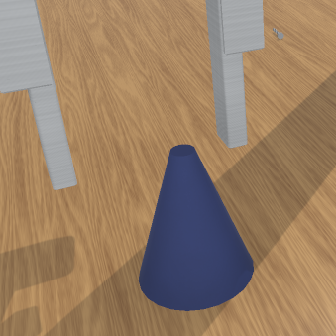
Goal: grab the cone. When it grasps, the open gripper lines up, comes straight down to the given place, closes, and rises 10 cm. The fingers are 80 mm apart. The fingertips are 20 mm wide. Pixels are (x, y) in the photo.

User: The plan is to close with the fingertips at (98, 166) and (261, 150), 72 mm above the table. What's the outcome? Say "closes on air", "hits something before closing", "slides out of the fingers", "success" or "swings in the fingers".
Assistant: success
